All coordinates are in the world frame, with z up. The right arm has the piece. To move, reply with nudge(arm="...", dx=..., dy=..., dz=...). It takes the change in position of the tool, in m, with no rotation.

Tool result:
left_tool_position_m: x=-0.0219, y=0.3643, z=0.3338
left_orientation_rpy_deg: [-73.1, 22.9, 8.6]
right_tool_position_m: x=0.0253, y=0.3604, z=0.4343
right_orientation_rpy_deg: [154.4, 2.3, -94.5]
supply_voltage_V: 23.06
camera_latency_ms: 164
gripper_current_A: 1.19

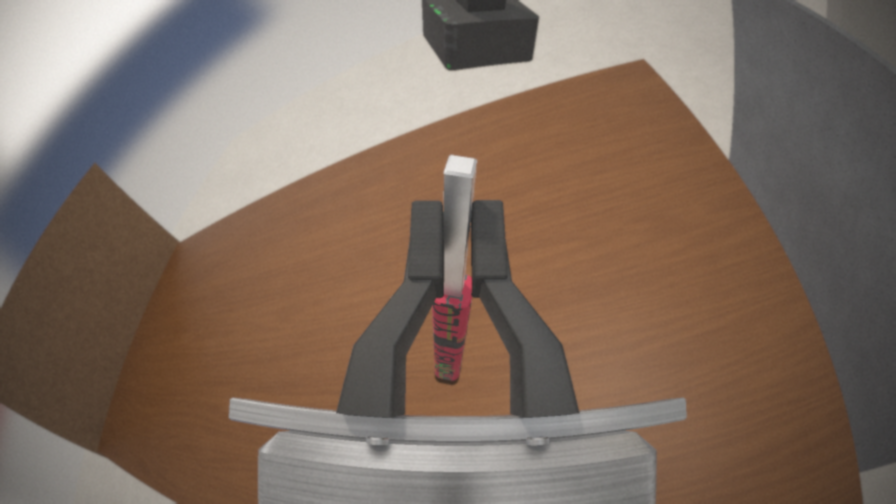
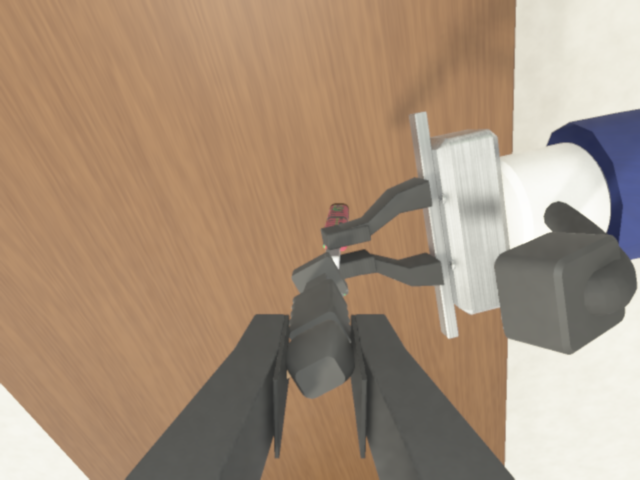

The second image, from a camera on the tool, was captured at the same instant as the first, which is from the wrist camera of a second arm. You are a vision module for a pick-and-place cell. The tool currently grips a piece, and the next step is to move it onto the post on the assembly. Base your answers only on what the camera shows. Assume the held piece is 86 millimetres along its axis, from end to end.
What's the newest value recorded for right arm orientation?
[154.4, 2.3, -94.5]
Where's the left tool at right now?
x=-0.0219, y=0.3643, z=0.3338
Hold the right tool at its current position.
nudge(arm="right", dx=0.0000, dy=0.0000, dz=0.0000)
